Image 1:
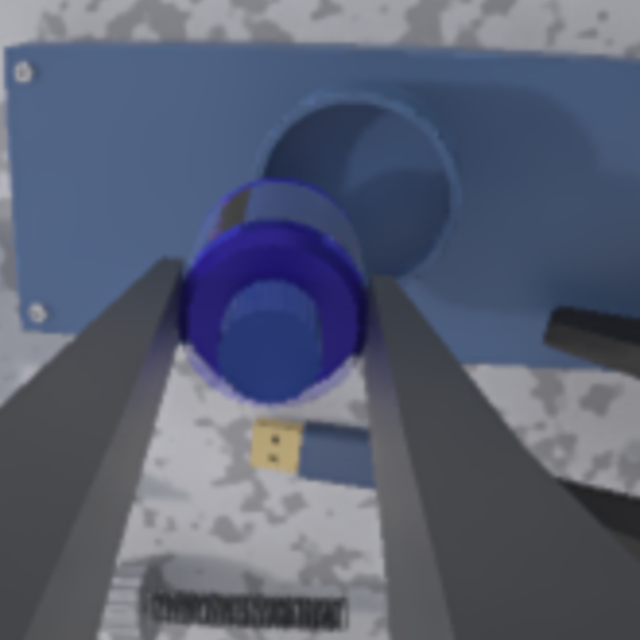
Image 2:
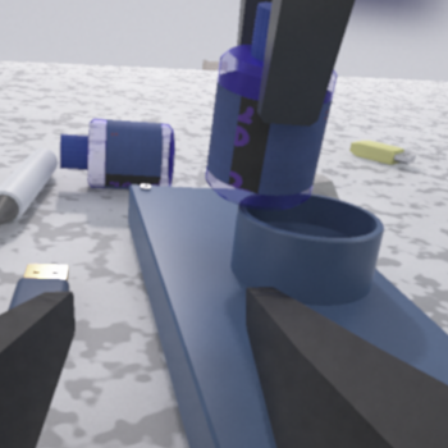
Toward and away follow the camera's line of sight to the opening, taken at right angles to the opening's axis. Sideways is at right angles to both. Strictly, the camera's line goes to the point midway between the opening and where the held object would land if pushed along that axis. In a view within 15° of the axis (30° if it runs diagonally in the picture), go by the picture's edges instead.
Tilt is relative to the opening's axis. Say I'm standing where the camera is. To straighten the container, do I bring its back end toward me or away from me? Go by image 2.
Away

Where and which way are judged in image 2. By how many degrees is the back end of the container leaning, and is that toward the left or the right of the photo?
2°, toward the right.

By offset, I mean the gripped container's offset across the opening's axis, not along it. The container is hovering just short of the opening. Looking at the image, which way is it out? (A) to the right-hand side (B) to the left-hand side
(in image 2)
B

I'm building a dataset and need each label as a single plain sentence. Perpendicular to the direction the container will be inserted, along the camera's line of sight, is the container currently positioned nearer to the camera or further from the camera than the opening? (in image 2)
It is positioned further from the camera.

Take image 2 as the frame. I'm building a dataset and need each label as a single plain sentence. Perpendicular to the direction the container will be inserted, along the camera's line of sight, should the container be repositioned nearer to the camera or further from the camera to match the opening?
It should be repositioned nearer to the camera.
